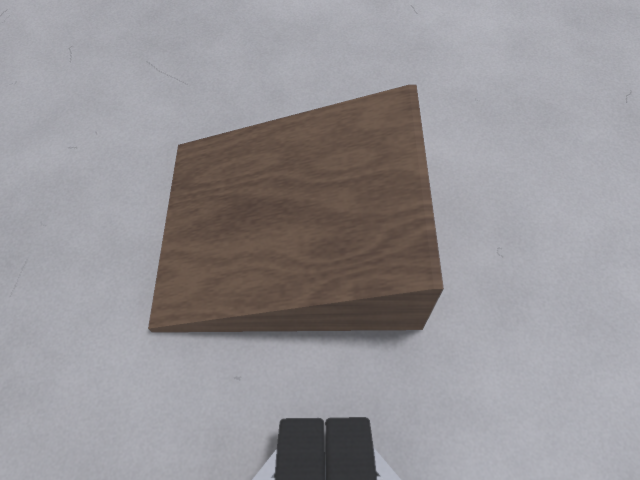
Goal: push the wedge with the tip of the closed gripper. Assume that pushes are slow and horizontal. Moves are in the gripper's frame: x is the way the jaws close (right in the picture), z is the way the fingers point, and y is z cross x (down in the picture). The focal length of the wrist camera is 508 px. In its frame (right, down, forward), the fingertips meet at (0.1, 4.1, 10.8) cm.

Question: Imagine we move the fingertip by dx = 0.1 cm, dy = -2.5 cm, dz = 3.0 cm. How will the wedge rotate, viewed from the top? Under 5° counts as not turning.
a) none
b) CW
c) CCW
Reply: a

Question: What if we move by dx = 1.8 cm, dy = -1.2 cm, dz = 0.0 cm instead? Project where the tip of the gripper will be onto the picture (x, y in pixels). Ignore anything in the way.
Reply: (412, 385)
